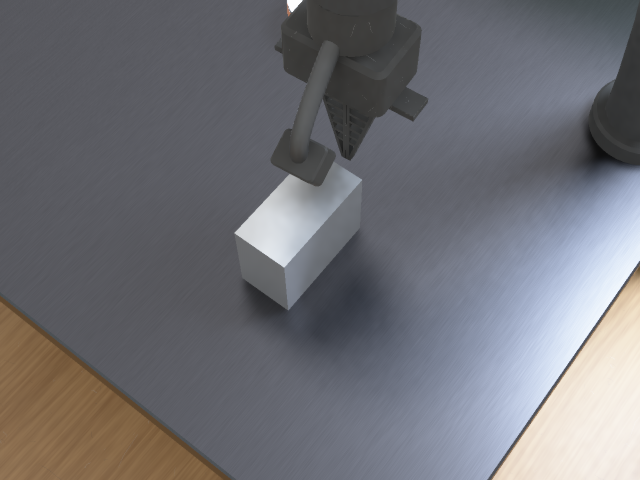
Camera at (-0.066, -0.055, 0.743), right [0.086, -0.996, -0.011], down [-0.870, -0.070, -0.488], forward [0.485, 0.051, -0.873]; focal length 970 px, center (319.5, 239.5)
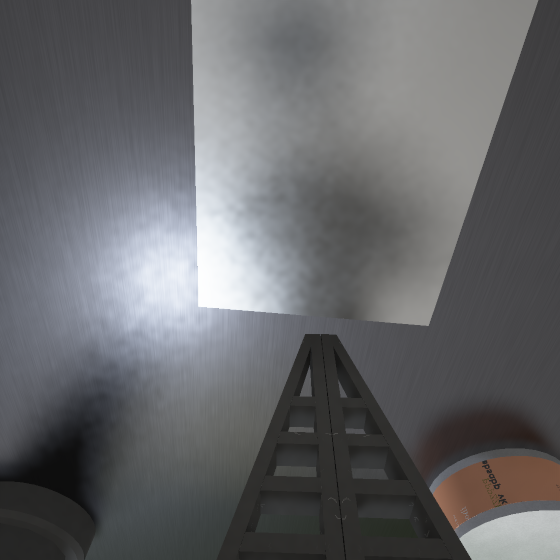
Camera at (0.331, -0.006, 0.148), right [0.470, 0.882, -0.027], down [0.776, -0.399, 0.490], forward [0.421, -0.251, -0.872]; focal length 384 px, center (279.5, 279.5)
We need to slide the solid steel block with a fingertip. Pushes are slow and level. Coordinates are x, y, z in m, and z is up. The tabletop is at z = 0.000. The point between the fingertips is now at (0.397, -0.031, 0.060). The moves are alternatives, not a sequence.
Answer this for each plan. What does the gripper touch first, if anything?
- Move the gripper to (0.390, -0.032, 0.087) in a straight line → Nothing
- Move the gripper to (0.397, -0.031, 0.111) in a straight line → Nothing
